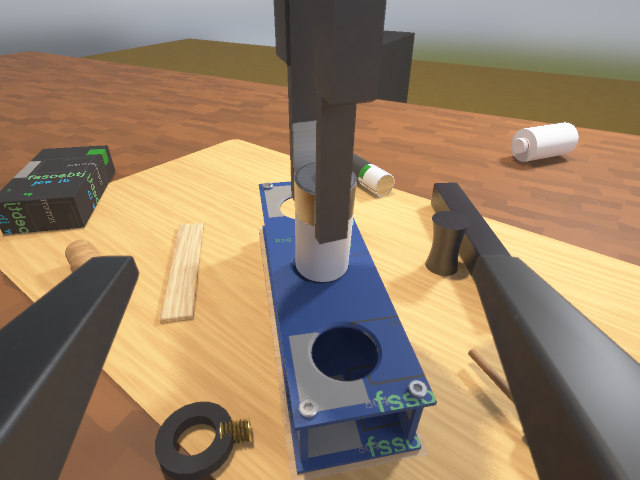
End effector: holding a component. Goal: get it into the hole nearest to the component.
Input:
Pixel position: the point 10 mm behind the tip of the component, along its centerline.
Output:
(322, 248)

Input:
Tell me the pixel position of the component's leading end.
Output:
(322, 263)

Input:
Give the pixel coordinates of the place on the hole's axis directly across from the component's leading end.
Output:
(319, 259)

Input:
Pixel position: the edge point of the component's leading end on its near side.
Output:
(321, 282)

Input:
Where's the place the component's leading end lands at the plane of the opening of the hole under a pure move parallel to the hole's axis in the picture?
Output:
(321, 266)

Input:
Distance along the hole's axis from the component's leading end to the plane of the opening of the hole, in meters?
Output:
0.002 m

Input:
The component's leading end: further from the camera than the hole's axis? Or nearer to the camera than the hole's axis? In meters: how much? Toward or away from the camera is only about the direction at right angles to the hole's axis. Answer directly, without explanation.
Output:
0.003 m nearer

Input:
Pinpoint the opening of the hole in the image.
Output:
(319, 263)

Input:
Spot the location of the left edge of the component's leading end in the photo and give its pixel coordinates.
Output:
(295, 262)

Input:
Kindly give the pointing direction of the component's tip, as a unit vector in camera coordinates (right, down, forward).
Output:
[-0.03, 0.75, 0.66]

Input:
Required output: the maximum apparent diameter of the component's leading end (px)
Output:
52

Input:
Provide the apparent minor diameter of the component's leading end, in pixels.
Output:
37

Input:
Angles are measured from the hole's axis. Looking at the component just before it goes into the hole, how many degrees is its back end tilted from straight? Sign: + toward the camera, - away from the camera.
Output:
+4°

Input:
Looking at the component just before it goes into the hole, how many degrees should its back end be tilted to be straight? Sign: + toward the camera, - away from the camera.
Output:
-4°

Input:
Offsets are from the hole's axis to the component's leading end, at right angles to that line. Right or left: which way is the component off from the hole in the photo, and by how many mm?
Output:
Right, 1 mm

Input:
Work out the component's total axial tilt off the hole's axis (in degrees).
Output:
4
